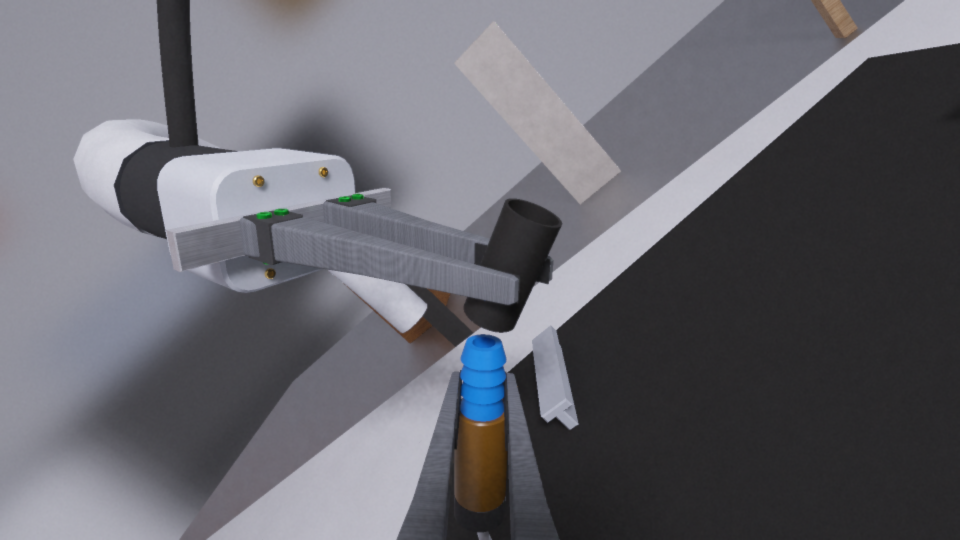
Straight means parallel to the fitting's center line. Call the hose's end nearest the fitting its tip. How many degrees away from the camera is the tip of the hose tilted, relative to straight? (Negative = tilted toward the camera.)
6.8°
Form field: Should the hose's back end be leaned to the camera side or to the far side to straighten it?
The back end should be leaned 6.8° to the far side.
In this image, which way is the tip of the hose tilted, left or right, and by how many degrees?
Left, 18.5 degrees
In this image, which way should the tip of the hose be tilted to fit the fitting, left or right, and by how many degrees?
Right, 18.5 degrees
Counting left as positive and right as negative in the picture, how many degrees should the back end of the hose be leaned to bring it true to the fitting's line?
18.5°
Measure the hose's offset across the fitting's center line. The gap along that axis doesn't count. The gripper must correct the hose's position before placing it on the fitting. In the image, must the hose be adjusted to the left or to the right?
To the left
